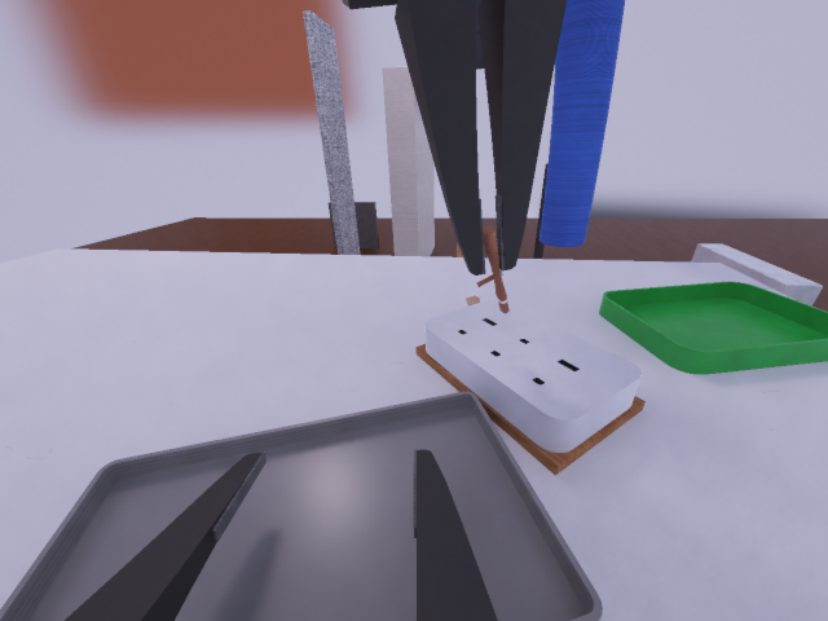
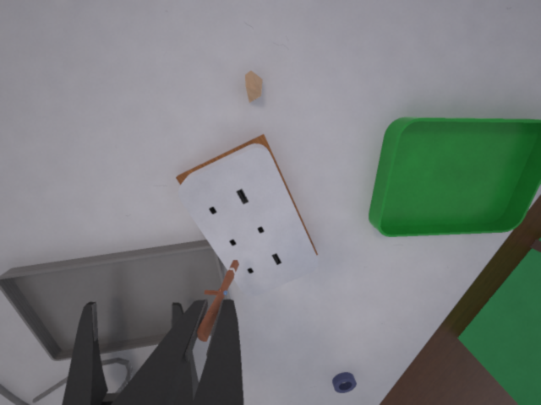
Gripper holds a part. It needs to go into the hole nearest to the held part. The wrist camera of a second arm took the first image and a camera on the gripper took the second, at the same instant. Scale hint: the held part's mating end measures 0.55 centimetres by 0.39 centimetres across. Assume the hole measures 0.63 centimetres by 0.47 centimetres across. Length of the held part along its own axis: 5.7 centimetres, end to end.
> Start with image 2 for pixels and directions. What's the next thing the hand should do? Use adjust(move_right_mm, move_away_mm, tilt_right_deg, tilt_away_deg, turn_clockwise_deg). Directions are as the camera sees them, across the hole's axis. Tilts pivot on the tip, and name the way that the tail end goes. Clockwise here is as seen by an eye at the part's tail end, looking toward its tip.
adjust(-3.8, 1.9, 17, -12, -13)
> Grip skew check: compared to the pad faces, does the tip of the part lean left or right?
Right
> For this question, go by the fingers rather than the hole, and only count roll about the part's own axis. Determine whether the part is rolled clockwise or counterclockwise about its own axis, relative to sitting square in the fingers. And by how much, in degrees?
Can't tell exactly from this view: somewhere between 1° clockwise and 43° counterclockwise. A closer look or another angle would help.
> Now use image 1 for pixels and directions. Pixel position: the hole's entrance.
x=495, y=353
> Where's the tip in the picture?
x=504, y=310
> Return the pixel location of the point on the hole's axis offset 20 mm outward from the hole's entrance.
x=498, y=327
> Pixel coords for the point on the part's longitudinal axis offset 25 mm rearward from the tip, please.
x=497, y=278
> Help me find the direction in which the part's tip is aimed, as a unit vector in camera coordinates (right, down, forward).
[0.32, 0.73, 0.61]
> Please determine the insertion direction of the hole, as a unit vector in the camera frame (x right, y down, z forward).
[0.03, 0.89, 0.45]
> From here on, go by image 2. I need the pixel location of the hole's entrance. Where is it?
x=232, y=242
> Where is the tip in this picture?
x=236, y=262
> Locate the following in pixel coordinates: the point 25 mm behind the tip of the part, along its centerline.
x=223, y=289
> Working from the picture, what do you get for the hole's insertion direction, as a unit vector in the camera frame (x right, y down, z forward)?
[-0.10, -0.38, 0.92]
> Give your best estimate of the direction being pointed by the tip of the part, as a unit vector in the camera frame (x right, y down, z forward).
[0.22, -0.52, 0.82]
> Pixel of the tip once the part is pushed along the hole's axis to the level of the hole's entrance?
x=237, y=240
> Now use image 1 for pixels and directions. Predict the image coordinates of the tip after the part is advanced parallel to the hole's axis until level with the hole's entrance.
x=500, y=351
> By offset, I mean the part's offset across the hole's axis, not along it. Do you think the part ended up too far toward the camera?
No
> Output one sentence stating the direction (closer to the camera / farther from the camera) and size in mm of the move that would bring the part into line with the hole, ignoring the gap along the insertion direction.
Move it 3 mm closer to the camera.
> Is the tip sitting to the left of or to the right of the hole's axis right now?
Right
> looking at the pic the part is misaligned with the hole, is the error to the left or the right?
to the right
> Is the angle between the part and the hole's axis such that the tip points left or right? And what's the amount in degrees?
13° right
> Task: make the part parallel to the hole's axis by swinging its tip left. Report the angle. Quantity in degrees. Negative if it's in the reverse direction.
13
